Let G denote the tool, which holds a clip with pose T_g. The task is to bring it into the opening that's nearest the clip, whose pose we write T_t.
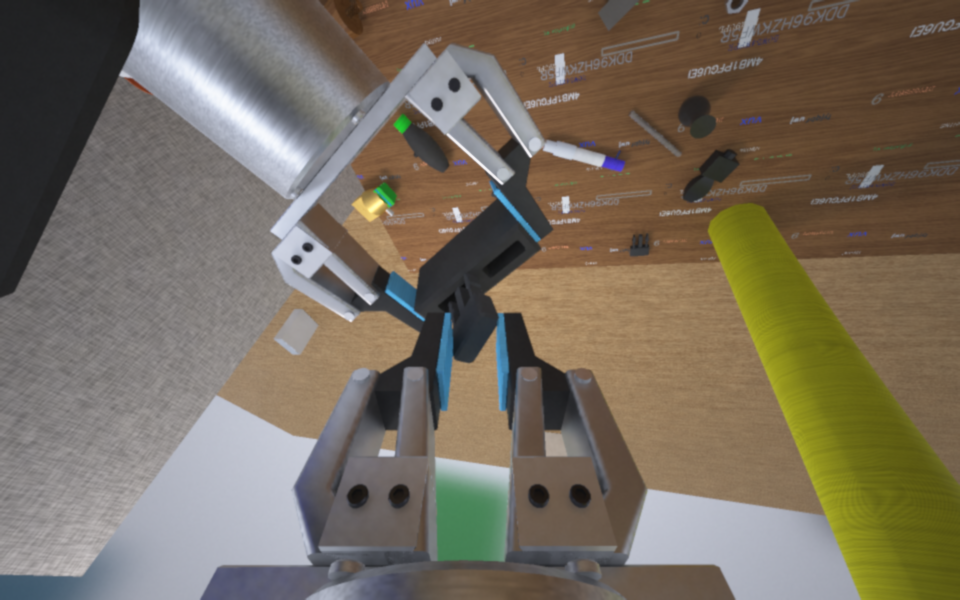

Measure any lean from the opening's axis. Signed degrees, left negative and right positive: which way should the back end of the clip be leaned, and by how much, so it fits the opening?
-6°
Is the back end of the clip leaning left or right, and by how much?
Right, 6°
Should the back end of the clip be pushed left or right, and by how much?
Left, 6°
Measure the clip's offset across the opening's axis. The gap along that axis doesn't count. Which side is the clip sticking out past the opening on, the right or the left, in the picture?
right
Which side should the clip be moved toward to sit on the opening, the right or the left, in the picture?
left
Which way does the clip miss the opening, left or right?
right
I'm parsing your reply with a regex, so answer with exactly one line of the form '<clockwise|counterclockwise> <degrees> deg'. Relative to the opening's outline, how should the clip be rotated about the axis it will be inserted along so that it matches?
clockwise 21 deg
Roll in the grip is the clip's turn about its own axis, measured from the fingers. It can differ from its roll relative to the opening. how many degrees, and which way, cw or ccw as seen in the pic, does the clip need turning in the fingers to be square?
28° ccw
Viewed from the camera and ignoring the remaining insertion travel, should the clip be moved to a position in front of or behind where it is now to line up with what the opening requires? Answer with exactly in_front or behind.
behind
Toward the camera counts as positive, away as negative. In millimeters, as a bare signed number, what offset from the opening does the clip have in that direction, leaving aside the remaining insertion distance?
4
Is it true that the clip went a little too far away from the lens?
No
